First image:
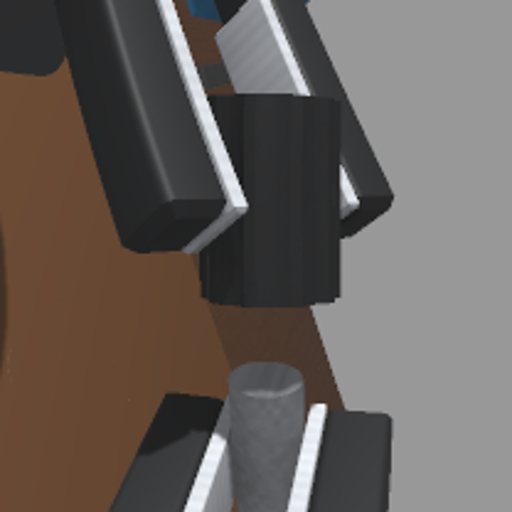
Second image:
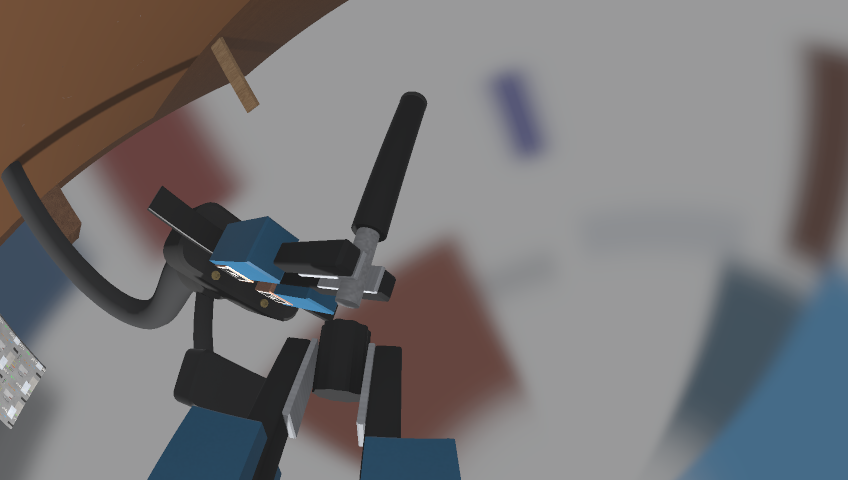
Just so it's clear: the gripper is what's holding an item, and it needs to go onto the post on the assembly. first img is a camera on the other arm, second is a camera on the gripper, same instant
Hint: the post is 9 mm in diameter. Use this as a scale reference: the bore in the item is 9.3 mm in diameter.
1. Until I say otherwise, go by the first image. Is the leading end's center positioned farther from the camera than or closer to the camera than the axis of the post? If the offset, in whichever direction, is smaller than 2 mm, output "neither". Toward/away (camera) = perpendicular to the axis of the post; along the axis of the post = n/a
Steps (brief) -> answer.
The first image: leading end at (270, 297), post at (265, 378)
The second image: leading end at (346, 329), post at (347, 303)
Let g be the gap along the axis, d the offset away from the first image's camera, and s the offset to the right in the first image
s ≈ 0.8 mm
In the first image it looks 9.6 mm out along the axis: 0.87 g + 0.49 d = 9.6
In the second image it looks 8.5 mm out along the axis: 0.96 g - 0.23 d + 0.14 s = 8.5
Solving: g = 9.4 mm, d = 2.9 mm
=> farther
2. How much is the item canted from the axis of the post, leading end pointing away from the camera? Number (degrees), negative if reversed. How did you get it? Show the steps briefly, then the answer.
If it were straight, the item would be seen about 67° from end-on
It's seen about 81° from end-on
Its tail end leans 81 - 67 = 14° farther from the camera, so its leading end points closer to the camera
=> -14
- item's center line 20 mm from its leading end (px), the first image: (270, 126)
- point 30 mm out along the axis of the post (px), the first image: (265, 129)
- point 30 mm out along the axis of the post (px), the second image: (324, 387)
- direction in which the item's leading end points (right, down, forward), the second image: [-0.01, -0.75, 0.66]
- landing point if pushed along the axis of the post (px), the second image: (353, 304)
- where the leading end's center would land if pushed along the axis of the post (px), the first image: (272, 367)
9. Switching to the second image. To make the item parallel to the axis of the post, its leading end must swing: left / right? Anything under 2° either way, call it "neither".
right
